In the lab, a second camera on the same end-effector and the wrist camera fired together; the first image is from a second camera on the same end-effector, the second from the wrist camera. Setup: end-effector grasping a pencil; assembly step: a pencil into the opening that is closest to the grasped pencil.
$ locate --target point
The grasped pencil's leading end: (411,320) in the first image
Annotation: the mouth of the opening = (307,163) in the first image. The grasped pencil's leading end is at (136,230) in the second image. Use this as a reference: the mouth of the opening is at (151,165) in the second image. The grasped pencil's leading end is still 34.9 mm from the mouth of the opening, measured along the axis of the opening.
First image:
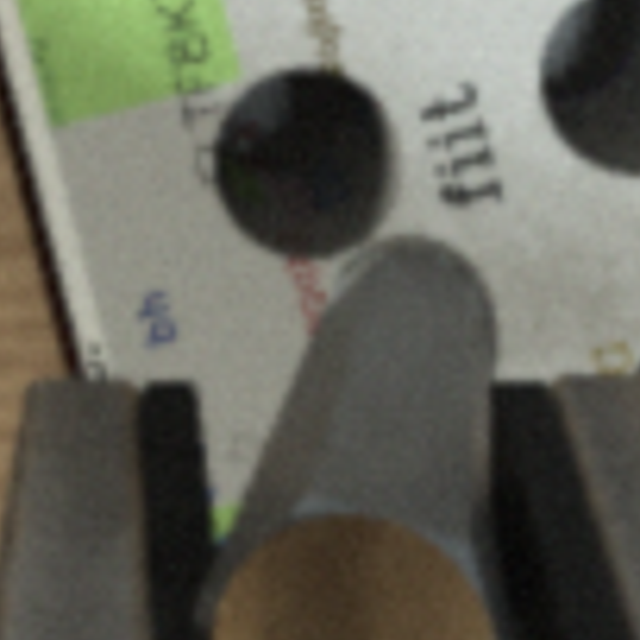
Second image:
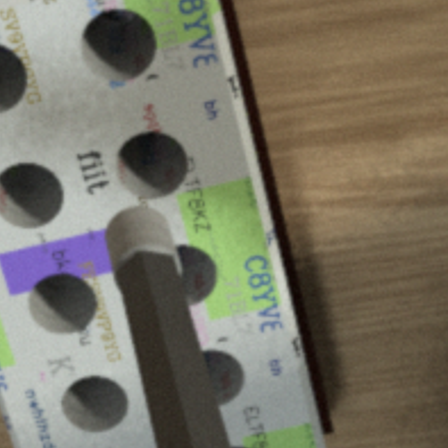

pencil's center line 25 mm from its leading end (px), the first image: (403,365)
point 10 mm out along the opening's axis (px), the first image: (320,188)
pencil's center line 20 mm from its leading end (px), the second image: (155,302)
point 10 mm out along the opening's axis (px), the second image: (152,187)
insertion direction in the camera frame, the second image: [0.02, -0.45, 0.89]
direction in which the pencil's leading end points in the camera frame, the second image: [-0.10, -0.54, 0.84]
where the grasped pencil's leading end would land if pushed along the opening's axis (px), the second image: (134,147)
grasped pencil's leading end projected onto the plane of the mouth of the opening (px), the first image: (353,216)
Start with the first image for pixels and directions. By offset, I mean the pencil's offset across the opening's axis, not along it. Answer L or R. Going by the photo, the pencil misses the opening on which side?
R
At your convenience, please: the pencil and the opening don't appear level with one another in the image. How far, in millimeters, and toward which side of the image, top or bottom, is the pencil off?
Toward the bottom, 3.5 mm
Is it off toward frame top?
No
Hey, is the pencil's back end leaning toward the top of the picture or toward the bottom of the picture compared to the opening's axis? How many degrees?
up, 6.1°
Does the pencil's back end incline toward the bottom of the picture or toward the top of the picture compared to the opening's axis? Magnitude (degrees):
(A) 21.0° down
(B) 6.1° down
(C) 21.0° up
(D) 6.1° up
D
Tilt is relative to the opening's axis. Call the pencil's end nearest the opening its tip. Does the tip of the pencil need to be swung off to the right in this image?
No.
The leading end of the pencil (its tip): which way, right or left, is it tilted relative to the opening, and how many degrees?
Right, 7.2°
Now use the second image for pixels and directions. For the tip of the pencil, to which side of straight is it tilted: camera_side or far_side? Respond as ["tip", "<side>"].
["tip", "camera_side"]
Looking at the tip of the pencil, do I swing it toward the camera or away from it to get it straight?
Away
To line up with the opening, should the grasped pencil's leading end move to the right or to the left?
right
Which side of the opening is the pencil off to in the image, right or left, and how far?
Left, 3.0 mm
